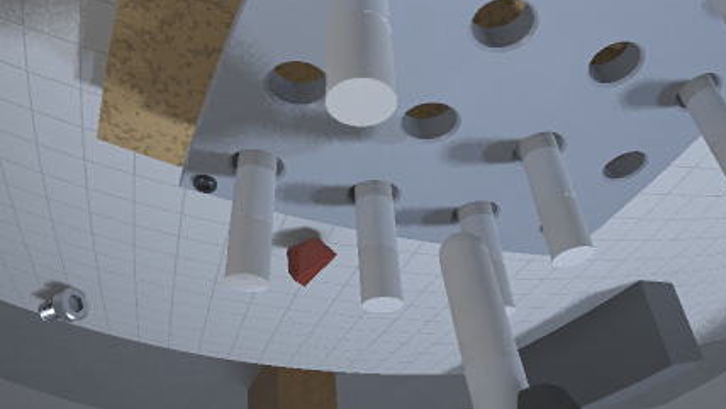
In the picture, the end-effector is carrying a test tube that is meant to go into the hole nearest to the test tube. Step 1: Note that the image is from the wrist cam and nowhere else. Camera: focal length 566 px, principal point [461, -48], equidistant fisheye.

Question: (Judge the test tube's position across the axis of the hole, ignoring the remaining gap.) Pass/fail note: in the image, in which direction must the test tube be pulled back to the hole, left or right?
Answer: Left
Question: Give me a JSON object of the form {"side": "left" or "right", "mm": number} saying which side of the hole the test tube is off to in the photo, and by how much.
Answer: {"side": "right", "mm": 1.8}
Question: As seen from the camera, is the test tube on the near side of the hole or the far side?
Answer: far
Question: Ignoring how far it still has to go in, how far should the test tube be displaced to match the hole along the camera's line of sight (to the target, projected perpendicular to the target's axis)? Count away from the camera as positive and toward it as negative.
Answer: -2.5 mm
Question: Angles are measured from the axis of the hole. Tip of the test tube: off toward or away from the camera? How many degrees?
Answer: Away, 2°
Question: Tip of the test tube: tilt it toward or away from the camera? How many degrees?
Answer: Toward, 2°
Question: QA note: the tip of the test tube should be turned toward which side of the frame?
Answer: Right
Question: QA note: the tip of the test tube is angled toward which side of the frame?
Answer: Left
